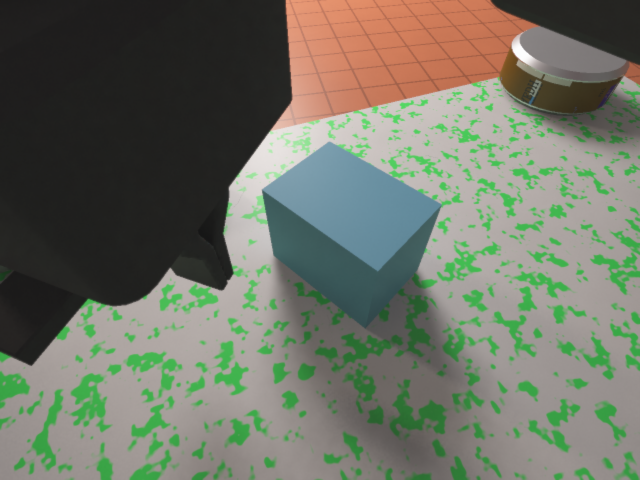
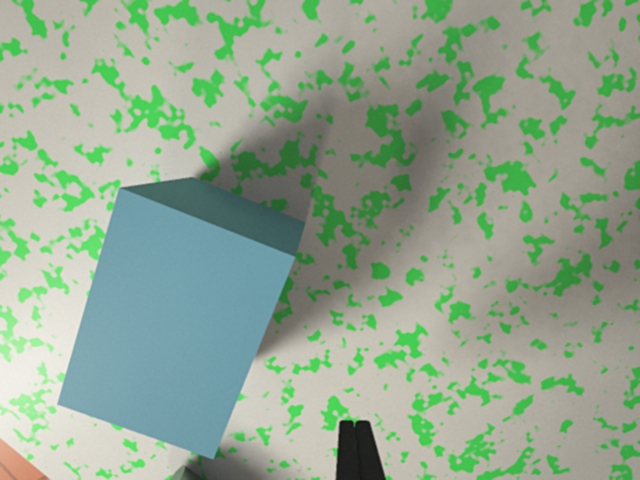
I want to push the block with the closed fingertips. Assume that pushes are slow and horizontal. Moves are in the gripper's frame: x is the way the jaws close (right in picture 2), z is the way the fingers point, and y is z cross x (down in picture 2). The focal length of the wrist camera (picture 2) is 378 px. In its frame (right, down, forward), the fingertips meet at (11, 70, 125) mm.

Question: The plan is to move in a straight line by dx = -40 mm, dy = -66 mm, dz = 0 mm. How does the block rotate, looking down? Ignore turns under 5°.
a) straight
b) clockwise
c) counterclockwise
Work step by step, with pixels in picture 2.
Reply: The push goes from (354, 451) to (222, 258).
In picture 2, it goes mostly up.
The center of mass is at (201, 298). Projected to the push's height, it's at (187, 314).
The push's line passes right of the center of mass.
Pushing up, right of the center of mass, turns it counterclockwise.
Answer: c

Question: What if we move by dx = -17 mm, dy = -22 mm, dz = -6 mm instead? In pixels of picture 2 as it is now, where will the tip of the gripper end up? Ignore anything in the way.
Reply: (301, 402)

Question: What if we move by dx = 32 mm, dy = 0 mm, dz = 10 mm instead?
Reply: (443, 430)

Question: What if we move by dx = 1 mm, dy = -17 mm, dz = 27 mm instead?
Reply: (351, 361)

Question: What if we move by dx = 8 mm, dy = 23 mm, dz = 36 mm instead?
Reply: (366, 433)
